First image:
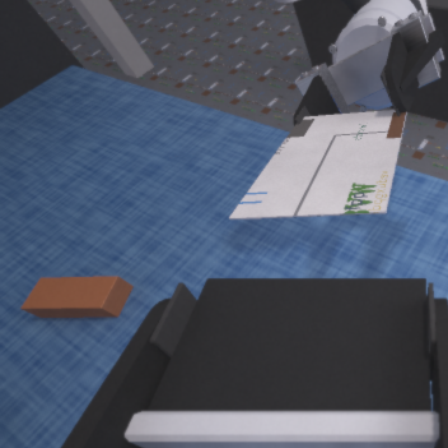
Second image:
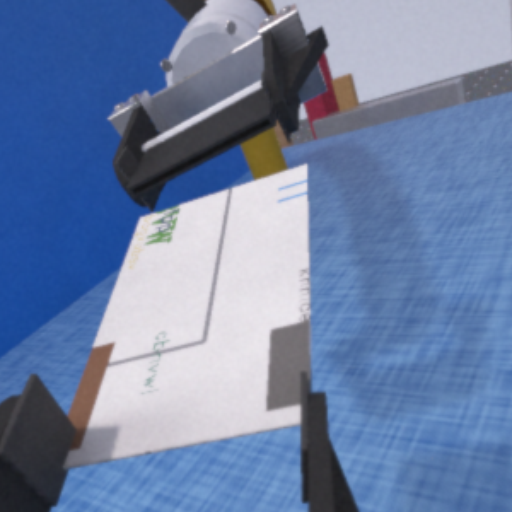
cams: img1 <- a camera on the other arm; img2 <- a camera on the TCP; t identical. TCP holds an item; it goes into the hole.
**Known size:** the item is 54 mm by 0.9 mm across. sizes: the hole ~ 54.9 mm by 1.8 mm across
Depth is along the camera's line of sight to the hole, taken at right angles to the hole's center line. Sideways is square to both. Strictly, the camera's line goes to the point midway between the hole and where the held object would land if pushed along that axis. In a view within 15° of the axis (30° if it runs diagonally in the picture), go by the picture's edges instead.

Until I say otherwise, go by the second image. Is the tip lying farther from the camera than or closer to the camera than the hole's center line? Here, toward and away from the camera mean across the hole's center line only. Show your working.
The second image: tip at (220, 193), hole at (198, 158)
The first image: tip at (305, 216), hole at (318, 282)
Let g be the gap along the axis, d the offset away from the second image's camera, and s the offset to the right in the second image
s ≈ 9.0 mm
In the second image it looks 6.5 mm out along the axis: 0.38 g + 0.92 d - 0.06 s = 6.5
In the first image it looks 20.7 mm out along the axis: 0.79 g - 0.26 d - 0.55 s = 20.7
Solving: g = 30.8 mm, d = -5.1 mm
Answer: closer
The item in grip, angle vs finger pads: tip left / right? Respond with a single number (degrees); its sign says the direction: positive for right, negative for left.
0
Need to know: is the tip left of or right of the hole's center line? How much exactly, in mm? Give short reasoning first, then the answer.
Tip at (220, 193), hole at (198, 158)
Gap along the axis ≈ 30.8 mm
Pushed straight in, it lands at (228, 154)
Its miss has a component of 28.0 px right
Scale that way ≈ 3.09 px/mm
Offset = 28.0 / 3.09 = 9.1 mm
Answer: 9.1 mm right
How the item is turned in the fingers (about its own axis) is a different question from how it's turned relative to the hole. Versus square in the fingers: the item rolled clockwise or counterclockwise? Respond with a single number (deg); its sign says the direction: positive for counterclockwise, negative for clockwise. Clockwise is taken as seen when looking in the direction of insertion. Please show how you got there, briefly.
Across its tip, its midline runs from (145, 217) to (302, 166)
Square in the fingers, that would run from (133, 193) to (307, 192)
So it's rolled about 18° counterclockwise
Answer: 18
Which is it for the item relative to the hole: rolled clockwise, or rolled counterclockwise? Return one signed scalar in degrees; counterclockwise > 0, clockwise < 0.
-6
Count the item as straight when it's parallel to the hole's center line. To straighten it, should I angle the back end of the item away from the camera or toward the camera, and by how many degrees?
Toward the camera, 7 degrees
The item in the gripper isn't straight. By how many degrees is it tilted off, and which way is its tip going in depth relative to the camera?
7°, tip toward the camera
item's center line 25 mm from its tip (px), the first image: (323, 177)
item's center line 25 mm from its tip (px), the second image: (210, 244)
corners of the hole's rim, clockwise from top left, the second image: (133, 189), (266, 119), (269, 124), (136, 193)
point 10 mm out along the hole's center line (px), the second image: (195, 169)
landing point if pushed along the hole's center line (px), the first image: (285, 290)
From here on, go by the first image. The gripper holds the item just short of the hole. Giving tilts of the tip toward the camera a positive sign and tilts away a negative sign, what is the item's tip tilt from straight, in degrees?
+3°
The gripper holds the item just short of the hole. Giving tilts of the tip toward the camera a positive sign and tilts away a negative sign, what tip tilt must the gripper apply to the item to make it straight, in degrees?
-3°
